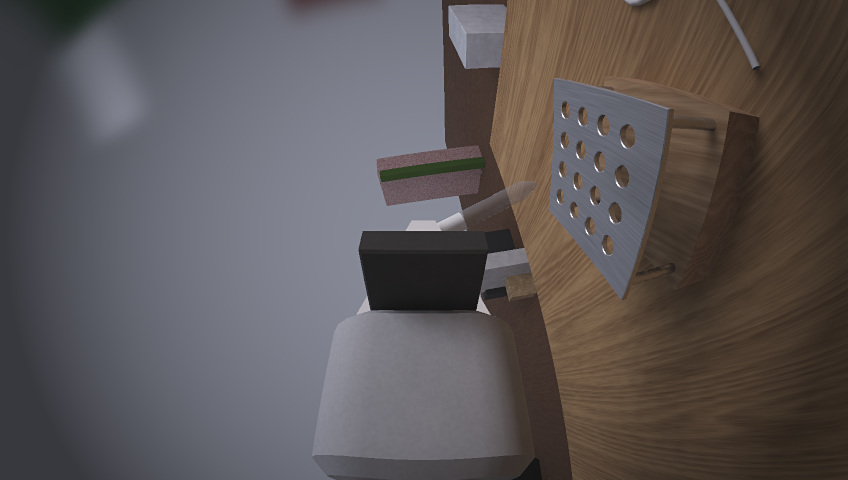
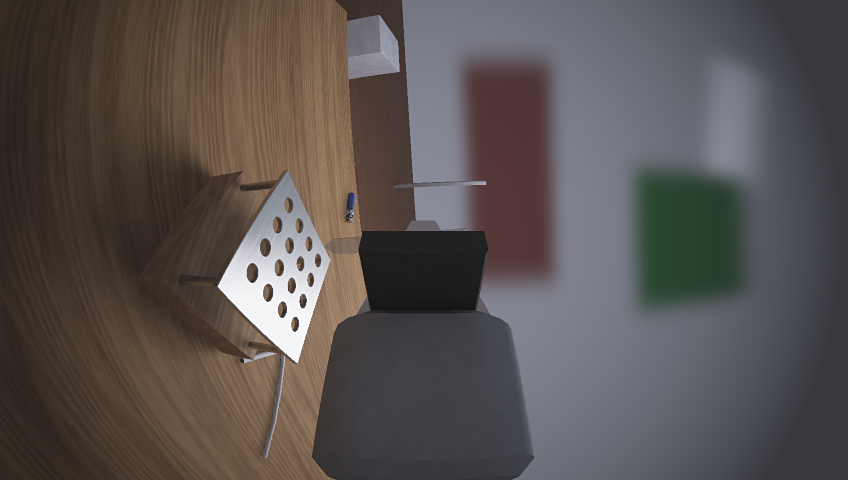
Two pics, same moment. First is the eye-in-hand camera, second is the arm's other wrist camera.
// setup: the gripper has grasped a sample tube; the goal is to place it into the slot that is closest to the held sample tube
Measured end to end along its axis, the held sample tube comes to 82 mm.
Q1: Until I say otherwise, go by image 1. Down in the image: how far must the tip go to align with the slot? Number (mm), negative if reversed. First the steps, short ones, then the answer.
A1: Tip at [535, 183], slot at [577, 181]
Gap along the axis ≈ 24.4 mm
Pushed straight in, it lands at [577, 178]
Its miss has a component of 2.6 px up in the image
Scale that way ≈ 1.95 px/mm
Offset = 2.6 / 1.95 = 1.3 mm
Final answer: 1.3

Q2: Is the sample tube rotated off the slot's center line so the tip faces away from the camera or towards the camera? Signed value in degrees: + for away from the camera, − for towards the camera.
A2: 3

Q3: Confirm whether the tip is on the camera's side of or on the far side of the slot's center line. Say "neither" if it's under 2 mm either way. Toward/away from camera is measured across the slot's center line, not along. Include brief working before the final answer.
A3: Image 1: tip at [535, 183], slot at [577, 181]
Image 2: tip at [326, 246], slot at [289, 245]
Let g be the gap along the axis, d the offset away from image 1's camera, and s the offset downward in image 1
s ≈ -1.3 mm
In image 1 it looks 20.7 mm out along the axis: 0.86 g + 0.51 d = 20.7
In image 2 it looks 1.0 mm across the axis (down is positive): -0.96 d - 0.29 s = 1.0
Solving: g = 24.5 mm, d = -0.6 mm
Final answer: neither
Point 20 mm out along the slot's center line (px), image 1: [543, 185]
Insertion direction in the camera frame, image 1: [0.99, -0.15, 0.01]
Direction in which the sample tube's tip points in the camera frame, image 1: [0.89, -0.45, 0.03]
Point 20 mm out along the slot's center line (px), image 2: [318, 245]
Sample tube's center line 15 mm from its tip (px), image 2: [345, 245]
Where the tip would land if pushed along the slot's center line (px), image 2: [290, 247]
